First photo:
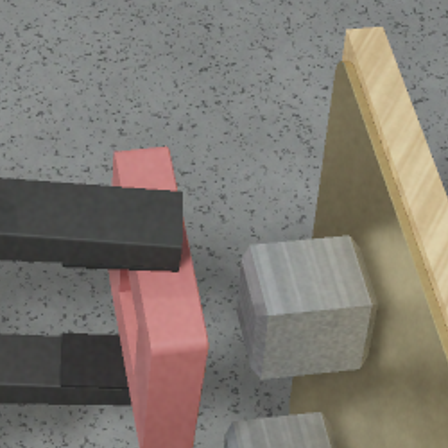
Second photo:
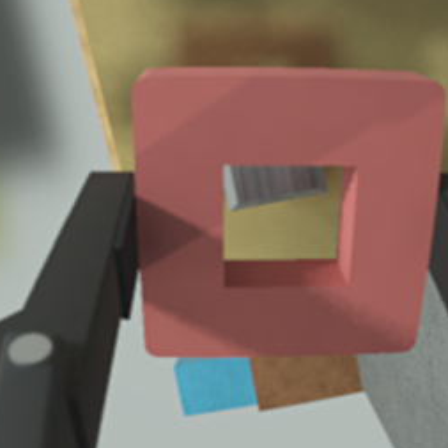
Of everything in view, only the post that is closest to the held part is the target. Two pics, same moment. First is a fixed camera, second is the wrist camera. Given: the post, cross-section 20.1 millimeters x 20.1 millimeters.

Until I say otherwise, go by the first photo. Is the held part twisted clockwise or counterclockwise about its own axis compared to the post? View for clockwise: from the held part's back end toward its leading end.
clockwise

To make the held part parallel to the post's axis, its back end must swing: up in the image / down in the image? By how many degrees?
up, 1.0°

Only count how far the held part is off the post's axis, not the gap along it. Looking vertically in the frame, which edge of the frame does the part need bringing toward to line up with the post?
The bottom edge

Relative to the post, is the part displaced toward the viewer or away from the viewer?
Away from the viewer

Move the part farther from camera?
No
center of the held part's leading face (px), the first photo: [180, 302]
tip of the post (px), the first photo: [246, 313]
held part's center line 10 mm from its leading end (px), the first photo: [133, 307]
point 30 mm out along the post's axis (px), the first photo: [104, 327]
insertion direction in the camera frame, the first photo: [0.99, -0.11, 0.12]
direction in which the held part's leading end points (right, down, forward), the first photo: [0.99, -0.12, 0.12]
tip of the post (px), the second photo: [270, 157]
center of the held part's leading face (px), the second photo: [282, 205]
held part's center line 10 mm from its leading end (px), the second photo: [288, 225]
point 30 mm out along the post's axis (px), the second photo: [287, 213]
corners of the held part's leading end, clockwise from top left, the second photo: [139, 68], [424, 72], [398, 321], [150, 325]
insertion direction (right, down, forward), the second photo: [-0.01, -0.37, 0.93]
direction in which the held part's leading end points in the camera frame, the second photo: [-0.01, -0.36, 0.93]
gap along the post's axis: 13.1 mm
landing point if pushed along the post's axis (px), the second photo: [275, 181]
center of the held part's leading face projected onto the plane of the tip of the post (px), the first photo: [241, 296]
